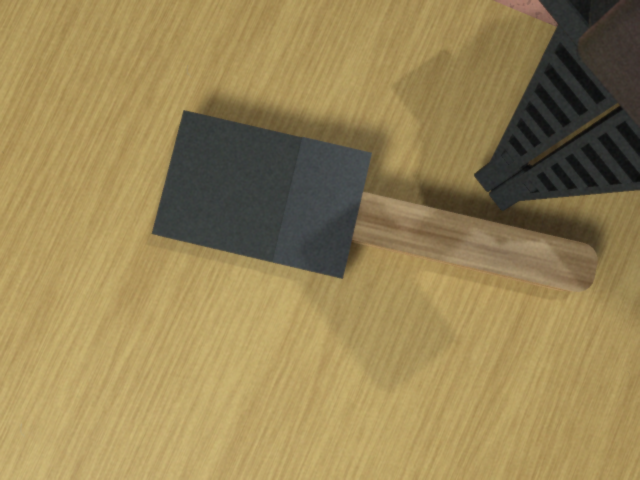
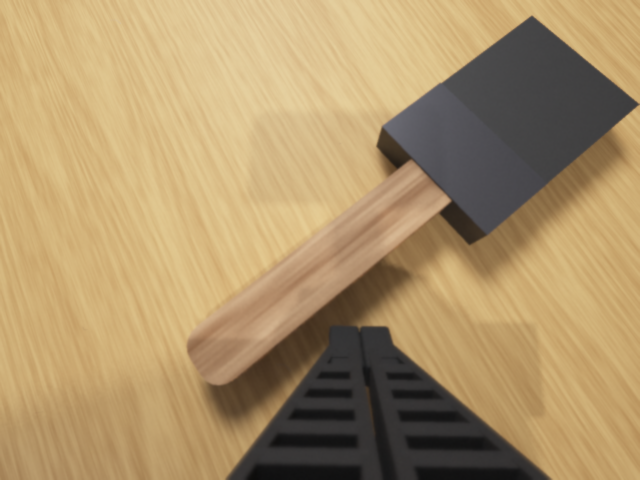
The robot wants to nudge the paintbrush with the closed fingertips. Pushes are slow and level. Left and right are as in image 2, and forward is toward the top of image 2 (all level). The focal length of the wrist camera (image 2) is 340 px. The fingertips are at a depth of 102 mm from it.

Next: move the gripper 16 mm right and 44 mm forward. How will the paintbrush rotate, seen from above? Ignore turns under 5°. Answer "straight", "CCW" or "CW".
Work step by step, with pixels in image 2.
The push goes from [358, 335] to [404, 197].
In image 2, it goes mostly up.
The center of mass is at [439, 176].
The push's line passes left of the center of mass.
Pushing up, left of the center of mass, turns it clockwise.
Answer: CW

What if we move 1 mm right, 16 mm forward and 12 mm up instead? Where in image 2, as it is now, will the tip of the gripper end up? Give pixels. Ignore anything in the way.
[363, 276]

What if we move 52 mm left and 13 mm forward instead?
[190, 290]
